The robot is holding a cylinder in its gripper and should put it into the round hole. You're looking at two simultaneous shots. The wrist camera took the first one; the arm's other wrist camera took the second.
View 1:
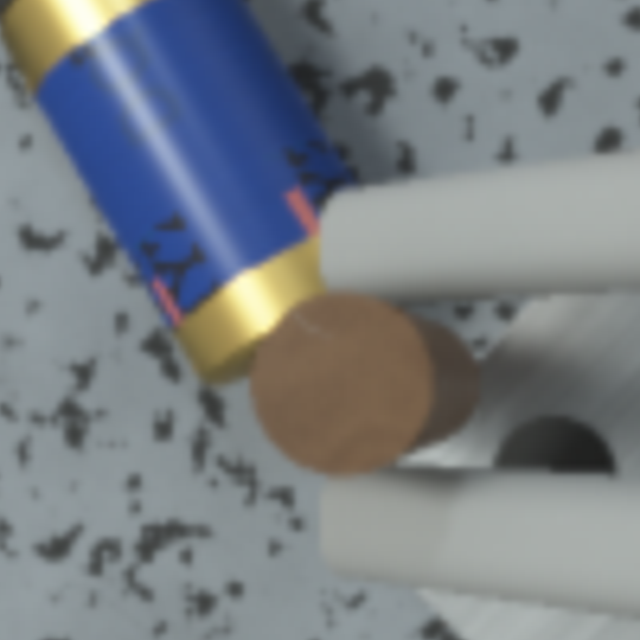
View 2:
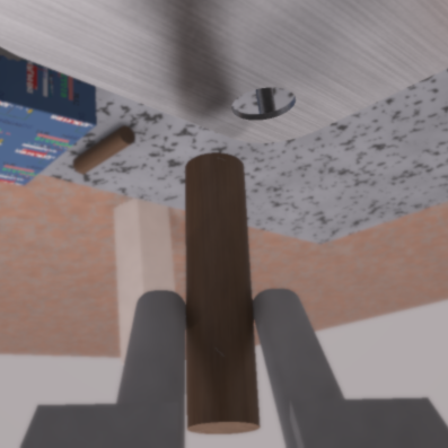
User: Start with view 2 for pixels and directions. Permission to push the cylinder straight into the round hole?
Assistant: Not yet. Swing the cylinder's back end 4 degrees right and 8 degrees to the far side, pivoting on its leading end. Move the cylinder 14.7 mm right and 13.7 mm to the near side. Then slide it straight in.
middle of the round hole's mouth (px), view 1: (554, 478)
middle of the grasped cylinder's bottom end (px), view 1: (417, 383)
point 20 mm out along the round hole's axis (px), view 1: (529, 502)
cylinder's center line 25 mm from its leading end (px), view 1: (394, 383)
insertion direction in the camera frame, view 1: [0.28, -0.08, 0.96]
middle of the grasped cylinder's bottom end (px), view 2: (214, 168)
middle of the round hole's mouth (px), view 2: (263, 104)
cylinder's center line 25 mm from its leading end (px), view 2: (217, 255)
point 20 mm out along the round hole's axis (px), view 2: (275, 177)
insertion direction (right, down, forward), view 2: [-0.10, -0.91, 0.39]
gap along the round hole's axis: 9.4 mm
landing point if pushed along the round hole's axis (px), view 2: (210, 137)
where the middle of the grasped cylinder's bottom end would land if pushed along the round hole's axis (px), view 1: (433, 378)
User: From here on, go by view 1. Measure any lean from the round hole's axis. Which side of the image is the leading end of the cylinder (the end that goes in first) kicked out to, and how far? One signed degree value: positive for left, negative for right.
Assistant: 7°
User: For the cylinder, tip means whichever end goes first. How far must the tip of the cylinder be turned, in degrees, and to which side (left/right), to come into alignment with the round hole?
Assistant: 7 degrees, right
